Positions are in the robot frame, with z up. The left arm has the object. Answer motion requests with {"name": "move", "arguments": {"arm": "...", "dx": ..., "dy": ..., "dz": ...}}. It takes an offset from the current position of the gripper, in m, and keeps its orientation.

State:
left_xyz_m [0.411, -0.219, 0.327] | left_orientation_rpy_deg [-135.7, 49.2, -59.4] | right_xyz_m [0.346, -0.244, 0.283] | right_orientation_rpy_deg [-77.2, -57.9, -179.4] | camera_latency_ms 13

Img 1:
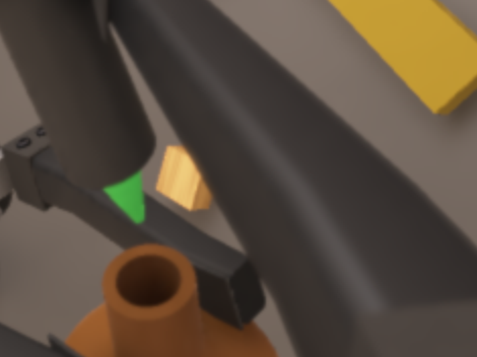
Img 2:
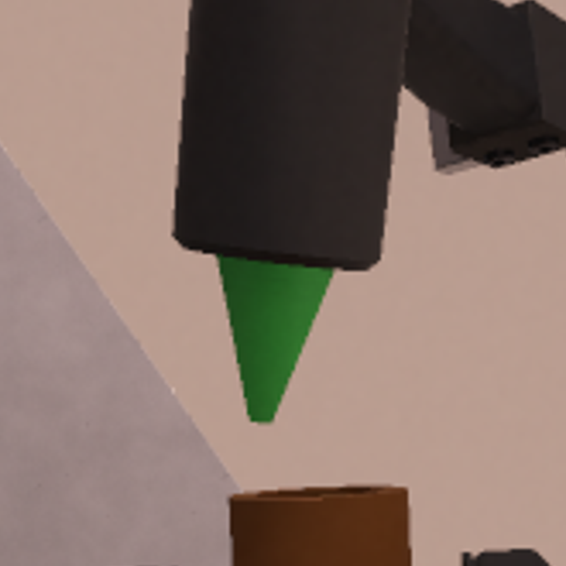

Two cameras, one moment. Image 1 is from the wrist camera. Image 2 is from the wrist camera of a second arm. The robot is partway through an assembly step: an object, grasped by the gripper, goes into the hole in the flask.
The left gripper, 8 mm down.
{"name": "move", "arguments": {"arm": "left", "dx": 0.000, "dy": 0.000, "dz": -0.008}}
